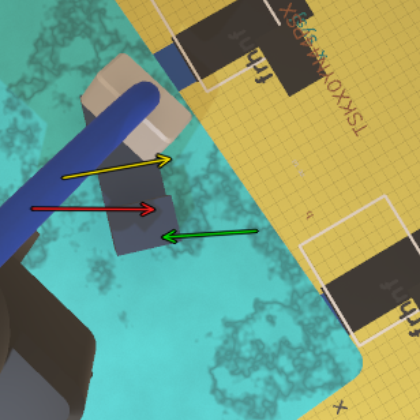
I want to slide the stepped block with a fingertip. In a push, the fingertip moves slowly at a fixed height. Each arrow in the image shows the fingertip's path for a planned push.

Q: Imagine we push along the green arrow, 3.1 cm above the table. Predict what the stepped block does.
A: It slides, and turns clockwise by about 15° (seen from above).
